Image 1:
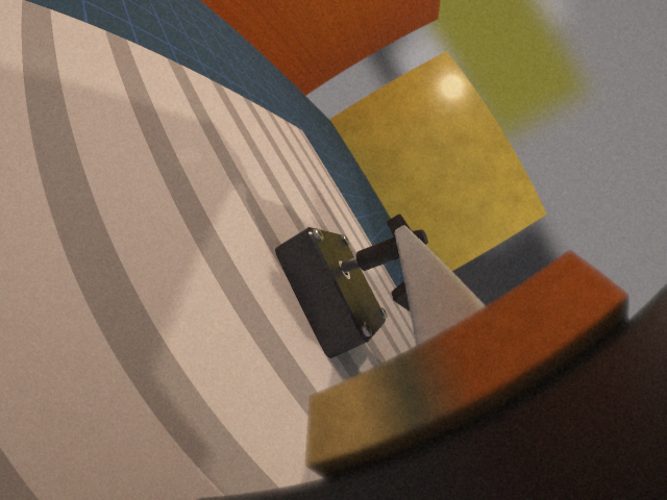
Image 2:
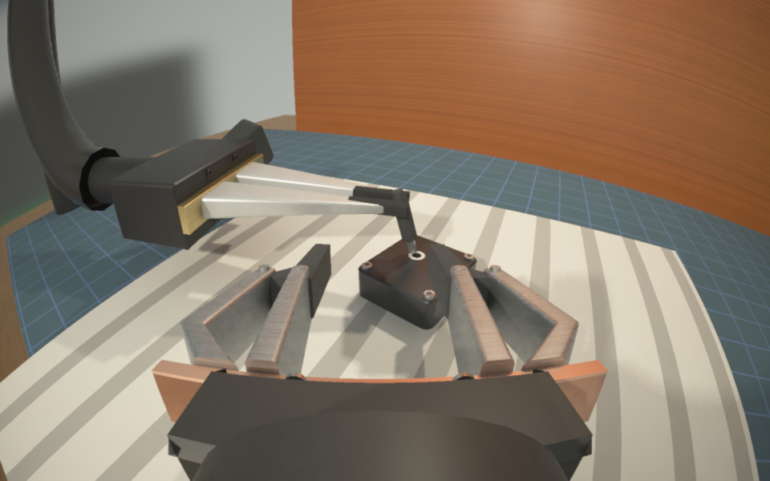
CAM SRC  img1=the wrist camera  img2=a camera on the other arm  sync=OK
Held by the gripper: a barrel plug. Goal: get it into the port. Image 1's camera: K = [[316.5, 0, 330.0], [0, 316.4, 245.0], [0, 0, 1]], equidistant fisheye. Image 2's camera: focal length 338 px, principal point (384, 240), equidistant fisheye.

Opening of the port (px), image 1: (344, 270)
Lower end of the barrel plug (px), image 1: (342, 268)
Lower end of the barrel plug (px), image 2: (413, 252)
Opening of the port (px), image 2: (416, 255)
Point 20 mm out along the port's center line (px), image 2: (418, 228)
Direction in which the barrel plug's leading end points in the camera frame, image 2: [0.25, 0.84, 0.48]
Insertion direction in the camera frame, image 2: [-0.01, 0.87, 0.50]
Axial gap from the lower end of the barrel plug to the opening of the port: 0.7 mm
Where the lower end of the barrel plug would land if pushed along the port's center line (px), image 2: (413, 253)
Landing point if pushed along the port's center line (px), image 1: (341, 268)
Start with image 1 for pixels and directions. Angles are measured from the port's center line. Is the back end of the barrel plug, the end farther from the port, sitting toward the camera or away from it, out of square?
Toward the camera
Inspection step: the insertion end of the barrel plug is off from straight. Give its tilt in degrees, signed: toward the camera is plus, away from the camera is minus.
-13°
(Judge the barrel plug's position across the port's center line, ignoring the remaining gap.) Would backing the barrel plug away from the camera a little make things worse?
No
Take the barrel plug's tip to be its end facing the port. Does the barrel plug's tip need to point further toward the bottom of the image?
Yes
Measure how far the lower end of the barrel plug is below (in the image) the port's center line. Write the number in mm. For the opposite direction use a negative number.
-1.3
